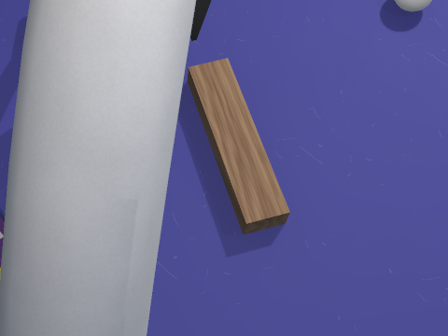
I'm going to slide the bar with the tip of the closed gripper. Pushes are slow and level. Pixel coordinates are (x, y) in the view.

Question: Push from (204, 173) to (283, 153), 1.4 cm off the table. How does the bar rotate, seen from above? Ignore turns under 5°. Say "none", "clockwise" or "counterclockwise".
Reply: counterclockwise
